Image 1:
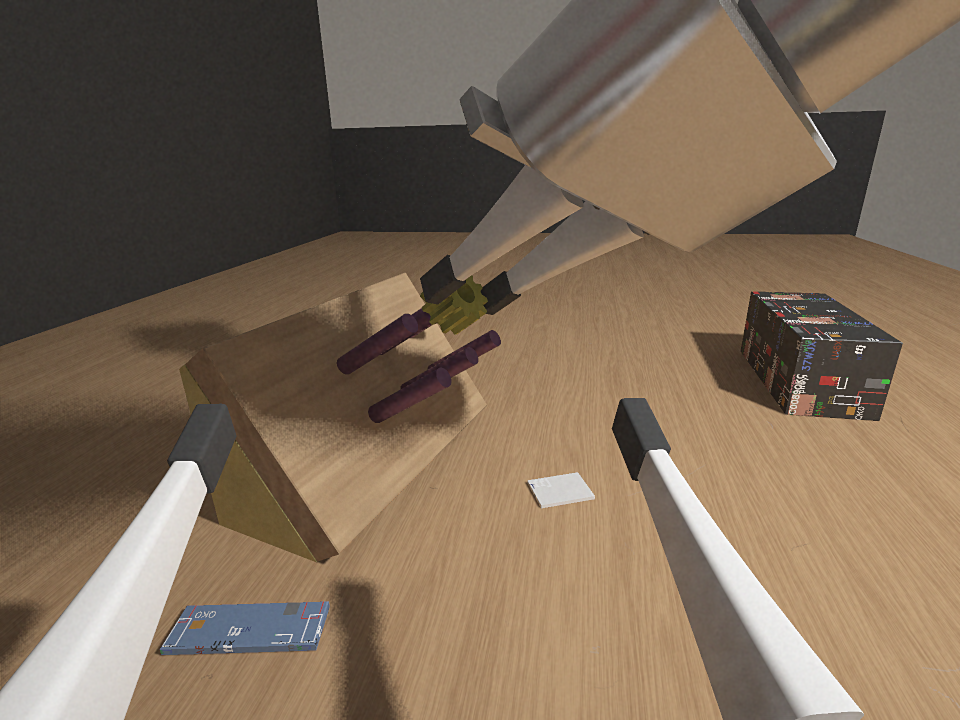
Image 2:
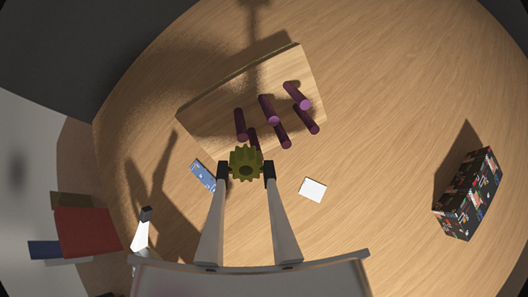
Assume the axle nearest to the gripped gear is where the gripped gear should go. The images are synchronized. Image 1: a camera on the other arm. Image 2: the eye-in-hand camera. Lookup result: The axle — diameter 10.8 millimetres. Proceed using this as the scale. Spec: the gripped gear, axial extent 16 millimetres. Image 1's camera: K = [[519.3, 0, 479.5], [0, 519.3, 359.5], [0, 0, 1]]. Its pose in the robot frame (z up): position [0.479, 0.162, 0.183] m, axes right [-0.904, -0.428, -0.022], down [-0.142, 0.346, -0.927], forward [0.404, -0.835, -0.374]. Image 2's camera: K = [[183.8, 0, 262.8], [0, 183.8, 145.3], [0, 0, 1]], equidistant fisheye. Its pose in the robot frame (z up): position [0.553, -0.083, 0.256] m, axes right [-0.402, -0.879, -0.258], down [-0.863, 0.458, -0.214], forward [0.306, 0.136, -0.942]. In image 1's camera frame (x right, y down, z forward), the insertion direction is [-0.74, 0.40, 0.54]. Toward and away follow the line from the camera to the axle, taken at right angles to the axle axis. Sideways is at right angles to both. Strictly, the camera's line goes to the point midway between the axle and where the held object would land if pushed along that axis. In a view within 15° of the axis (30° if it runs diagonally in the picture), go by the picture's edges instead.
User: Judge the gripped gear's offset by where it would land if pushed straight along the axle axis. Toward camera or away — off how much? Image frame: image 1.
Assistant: 1.8 mm toward the camera.
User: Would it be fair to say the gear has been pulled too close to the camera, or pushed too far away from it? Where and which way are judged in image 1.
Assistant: pulled
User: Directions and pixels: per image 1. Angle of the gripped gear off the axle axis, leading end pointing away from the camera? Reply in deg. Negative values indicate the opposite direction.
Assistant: 5
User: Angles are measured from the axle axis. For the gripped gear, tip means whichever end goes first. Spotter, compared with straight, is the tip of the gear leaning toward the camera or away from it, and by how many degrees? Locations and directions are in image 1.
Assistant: Away from the camera, 5°
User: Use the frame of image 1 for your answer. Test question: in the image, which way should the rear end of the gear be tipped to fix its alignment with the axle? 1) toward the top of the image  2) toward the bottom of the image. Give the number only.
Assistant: 2
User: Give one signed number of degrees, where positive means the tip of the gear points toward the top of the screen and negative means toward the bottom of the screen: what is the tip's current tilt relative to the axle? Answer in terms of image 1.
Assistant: -4
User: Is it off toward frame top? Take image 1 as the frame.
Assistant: No
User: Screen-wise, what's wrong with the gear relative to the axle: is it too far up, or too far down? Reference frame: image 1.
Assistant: It's too far down on the screen.
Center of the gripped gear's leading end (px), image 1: [443, 309]
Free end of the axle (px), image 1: [410, 322]
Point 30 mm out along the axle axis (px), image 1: [452, 295]
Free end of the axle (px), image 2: [242, 138]
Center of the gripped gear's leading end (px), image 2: [245, 156]
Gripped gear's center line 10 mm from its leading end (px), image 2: [245, 165]
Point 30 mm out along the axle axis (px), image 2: [246, 159]
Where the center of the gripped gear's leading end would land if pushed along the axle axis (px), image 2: [242, 141]
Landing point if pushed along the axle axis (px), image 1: [411, 329]
